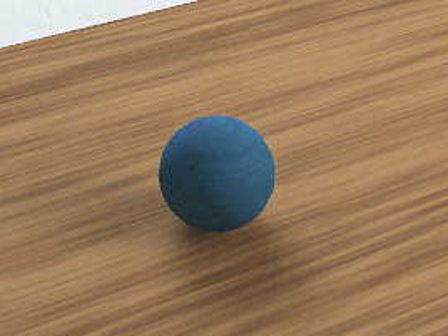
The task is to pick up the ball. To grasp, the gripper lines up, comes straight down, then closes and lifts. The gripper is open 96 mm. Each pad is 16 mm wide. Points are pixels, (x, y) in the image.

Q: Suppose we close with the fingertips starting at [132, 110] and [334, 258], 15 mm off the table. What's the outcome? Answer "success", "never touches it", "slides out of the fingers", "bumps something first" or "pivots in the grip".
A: success
